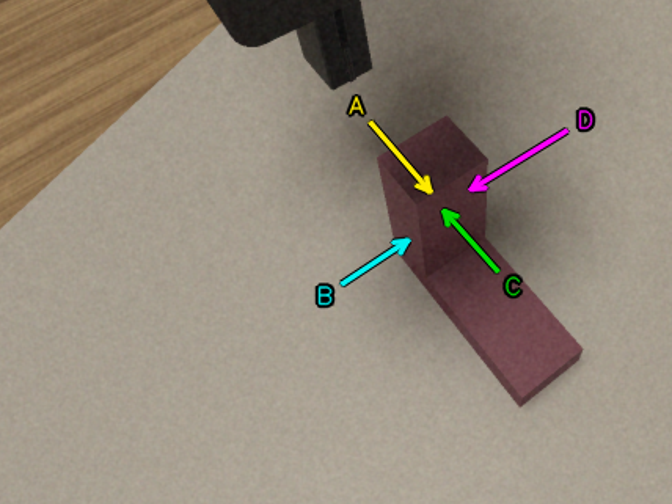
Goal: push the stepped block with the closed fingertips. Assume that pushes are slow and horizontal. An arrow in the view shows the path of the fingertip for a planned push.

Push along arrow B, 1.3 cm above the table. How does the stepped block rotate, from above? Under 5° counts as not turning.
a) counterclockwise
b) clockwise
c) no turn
b
